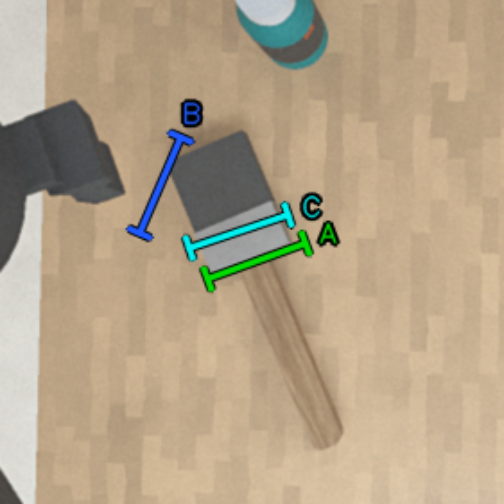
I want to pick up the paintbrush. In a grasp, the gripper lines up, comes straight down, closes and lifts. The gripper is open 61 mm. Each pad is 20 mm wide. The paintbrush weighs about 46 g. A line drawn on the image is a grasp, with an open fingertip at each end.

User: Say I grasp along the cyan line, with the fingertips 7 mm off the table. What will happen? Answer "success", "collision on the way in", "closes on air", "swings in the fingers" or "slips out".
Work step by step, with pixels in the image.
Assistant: Open fingertips: (189, 248) and (288, 215)
Way in: clear.
The fingers overlap it by 6 mm from their tips.
Width at the pads: 49 mm
Once gripped, the pads press on it head-on.
Weight: about 46 g
Center of mass: (254, 263), 23 mm horizontally from the middle of where it's gripped
The pads can hold that.
Answer: success
